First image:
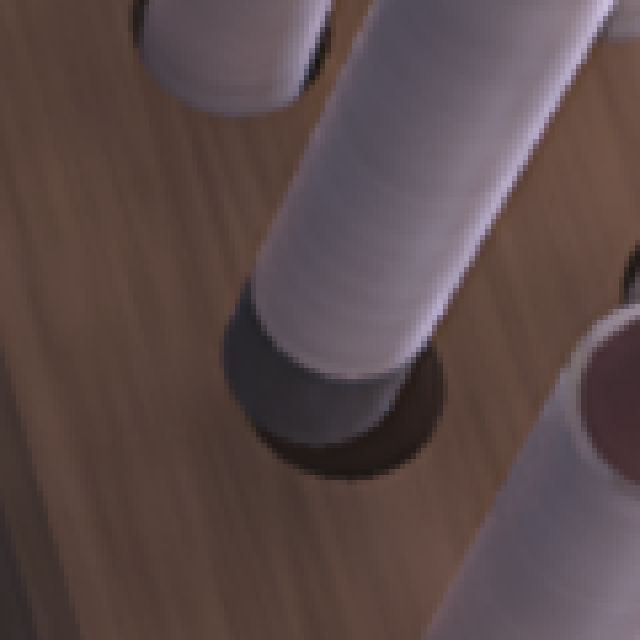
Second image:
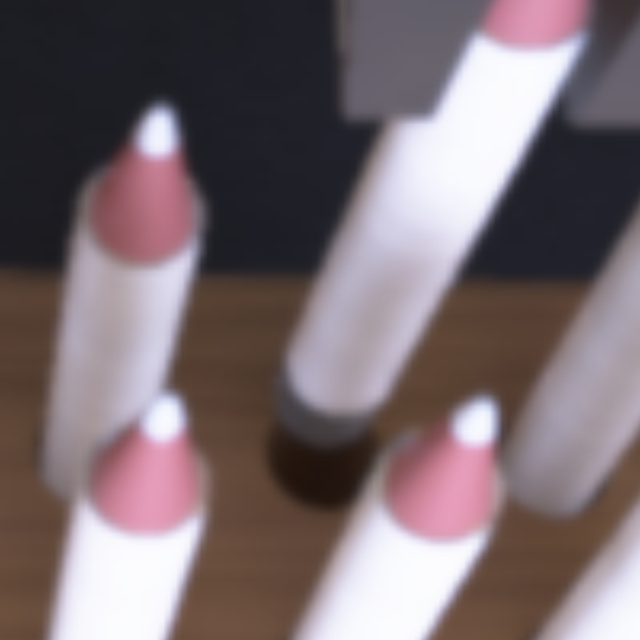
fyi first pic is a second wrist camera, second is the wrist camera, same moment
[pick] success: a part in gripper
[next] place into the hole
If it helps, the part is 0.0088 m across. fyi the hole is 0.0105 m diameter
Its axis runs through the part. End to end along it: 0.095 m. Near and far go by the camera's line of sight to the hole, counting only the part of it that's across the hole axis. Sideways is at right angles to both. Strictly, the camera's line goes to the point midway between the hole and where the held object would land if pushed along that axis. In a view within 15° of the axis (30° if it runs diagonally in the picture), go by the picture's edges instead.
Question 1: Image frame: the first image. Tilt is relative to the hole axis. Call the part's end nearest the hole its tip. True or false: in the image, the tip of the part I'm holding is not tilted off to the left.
False
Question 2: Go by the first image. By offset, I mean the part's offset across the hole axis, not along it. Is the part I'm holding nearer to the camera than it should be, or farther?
It's nearer than it should be.
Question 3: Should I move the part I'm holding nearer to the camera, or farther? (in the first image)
I should move it farther.
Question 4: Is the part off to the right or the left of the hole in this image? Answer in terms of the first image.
The left
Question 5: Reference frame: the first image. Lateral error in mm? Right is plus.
-2 mm
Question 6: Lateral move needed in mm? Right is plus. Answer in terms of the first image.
2 mm
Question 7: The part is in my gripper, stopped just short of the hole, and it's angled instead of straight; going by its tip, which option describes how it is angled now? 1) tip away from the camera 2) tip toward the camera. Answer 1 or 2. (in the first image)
2
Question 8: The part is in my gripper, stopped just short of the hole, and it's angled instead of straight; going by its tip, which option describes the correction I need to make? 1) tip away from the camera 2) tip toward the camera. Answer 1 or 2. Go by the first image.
1
